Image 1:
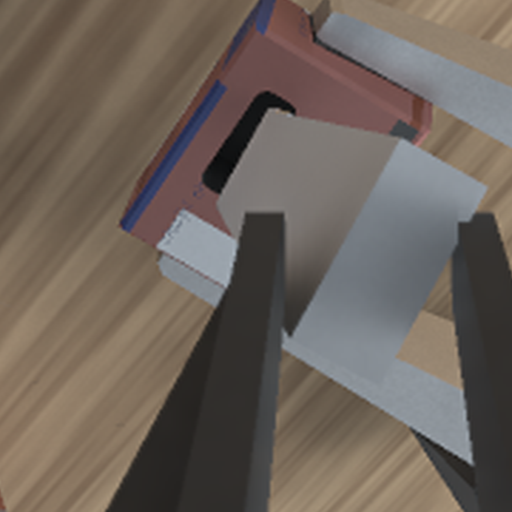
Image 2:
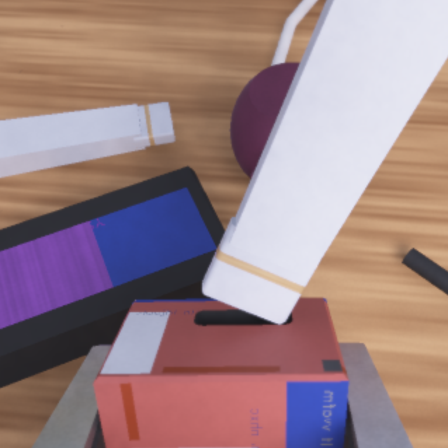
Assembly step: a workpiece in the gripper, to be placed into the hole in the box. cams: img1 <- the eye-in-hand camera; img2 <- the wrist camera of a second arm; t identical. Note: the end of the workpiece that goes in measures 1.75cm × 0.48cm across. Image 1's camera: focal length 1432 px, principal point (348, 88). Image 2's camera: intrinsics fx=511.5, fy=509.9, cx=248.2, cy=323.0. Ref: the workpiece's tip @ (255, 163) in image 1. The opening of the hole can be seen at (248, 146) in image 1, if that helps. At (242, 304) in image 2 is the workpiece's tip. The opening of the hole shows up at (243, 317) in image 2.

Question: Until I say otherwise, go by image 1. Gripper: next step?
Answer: Tilt the workpiece's rear end 9 degrees to the left and 24 degrees further from the camera, pivoting on its tip. Move the workpiece 1.7 mm to the left. Then slide it straight in.

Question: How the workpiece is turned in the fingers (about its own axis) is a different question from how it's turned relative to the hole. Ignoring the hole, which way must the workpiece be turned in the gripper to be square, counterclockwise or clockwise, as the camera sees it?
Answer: It must be turned counterclockwise in the gripper.

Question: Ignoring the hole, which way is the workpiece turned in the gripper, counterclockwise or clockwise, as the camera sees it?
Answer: It's turned clockwise in the gripper.
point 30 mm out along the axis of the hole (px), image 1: (219, 247)
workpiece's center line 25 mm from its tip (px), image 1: (281, 182)
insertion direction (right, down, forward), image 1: [0.06, -0.41, 0.91]
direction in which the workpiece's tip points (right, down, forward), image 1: [-0.21, -0.05, 0.98]
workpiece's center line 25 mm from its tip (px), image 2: (303, 187)
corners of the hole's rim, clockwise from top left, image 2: (196, 310), (291, 308), (293, 324), (192, 326)
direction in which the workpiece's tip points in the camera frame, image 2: [-0.42, 0.78, 0.46]
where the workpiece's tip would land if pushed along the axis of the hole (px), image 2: (243, 321)
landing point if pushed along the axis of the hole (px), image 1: (258, 152)

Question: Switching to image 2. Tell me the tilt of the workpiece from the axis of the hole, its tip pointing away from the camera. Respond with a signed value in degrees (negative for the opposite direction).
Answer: 3

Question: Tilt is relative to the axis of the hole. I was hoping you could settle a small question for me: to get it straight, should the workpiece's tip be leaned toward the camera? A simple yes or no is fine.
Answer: Yes

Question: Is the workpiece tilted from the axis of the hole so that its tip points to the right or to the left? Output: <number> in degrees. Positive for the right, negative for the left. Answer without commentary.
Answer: -26

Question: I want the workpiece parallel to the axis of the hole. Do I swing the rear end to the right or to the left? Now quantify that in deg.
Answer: 26 degrees left
